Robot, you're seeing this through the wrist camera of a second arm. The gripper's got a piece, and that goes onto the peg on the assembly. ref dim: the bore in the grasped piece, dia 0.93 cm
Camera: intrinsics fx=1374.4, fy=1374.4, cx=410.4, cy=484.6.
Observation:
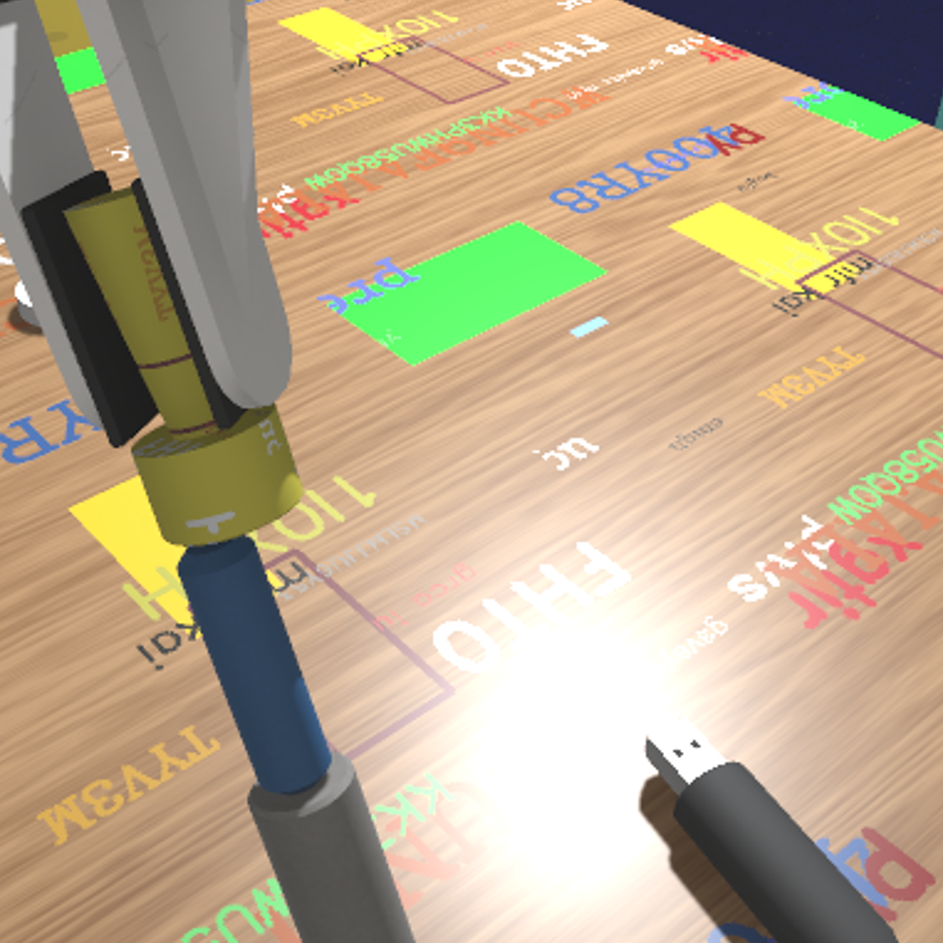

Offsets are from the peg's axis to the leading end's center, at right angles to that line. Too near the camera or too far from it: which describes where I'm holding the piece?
Too near the camera.
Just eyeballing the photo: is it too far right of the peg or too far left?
It's too far right.
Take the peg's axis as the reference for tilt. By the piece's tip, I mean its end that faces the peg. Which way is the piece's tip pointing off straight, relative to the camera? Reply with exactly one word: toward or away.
toward
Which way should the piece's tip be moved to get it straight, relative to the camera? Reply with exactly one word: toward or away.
away
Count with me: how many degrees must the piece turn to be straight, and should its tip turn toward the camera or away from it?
2.6 degrees, away from the camera.
